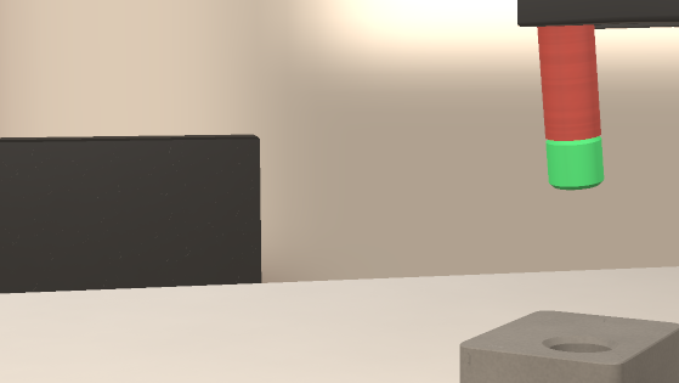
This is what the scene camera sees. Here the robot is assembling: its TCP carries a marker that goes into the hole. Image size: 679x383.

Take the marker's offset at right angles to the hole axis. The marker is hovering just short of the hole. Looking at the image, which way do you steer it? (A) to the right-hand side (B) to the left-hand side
A
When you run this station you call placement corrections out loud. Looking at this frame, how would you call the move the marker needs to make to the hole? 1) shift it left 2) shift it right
2
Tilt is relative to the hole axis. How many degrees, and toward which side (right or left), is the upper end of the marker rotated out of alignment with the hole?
4° to the left
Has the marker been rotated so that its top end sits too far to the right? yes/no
no
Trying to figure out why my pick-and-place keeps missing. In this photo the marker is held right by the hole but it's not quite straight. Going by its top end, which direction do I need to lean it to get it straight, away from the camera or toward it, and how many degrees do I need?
Away from the camera, 8°
